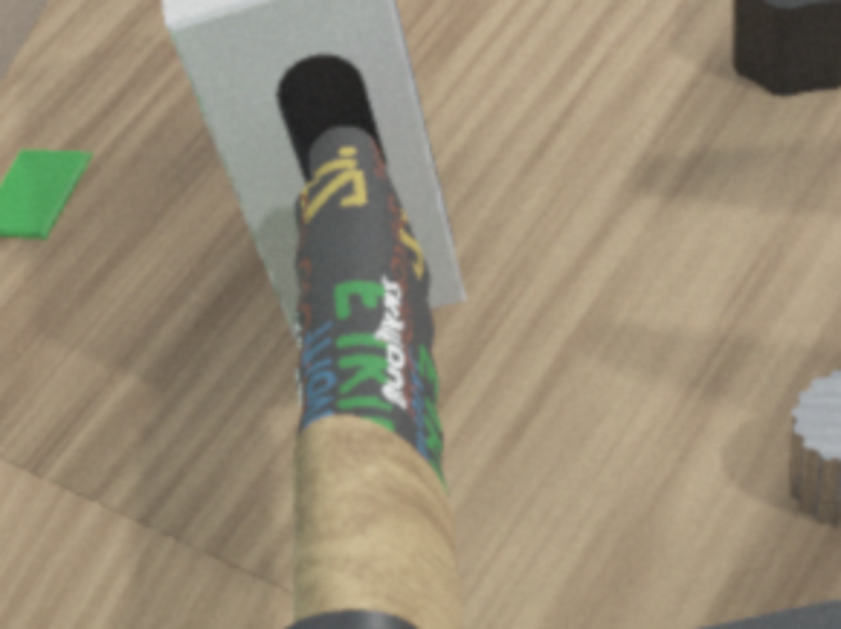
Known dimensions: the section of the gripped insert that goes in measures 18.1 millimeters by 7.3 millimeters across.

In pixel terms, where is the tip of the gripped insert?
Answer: (361, 190)

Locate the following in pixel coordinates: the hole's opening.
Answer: (333, 134)

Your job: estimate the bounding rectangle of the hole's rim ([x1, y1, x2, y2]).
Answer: [276, 54, 386, 205]

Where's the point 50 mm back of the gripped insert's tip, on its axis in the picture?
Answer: (380, 567)

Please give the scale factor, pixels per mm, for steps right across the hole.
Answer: 8.9

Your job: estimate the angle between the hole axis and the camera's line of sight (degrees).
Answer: 38 deg

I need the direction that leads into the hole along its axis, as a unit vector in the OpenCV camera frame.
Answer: [-0.16, -0.83, 0.53]

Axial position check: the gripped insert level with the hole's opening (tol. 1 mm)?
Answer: No

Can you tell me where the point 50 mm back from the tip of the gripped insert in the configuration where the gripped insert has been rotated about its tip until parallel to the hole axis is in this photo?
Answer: (442, 557)

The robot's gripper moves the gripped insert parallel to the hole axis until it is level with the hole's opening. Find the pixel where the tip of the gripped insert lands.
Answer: (350, 139)

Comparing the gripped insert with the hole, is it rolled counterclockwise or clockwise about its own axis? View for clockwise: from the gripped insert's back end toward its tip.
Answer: Counterclockwise

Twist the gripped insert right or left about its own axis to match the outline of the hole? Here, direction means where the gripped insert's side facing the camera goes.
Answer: Right

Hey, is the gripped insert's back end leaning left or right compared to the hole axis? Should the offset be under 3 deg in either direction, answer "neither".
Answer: Left

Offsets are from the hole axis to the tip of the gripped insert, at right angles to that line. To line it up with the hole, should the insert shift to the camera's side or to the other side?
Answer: the camera's side

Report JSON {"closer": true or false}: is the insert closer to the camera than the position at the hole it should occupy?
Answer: {"closer": false}
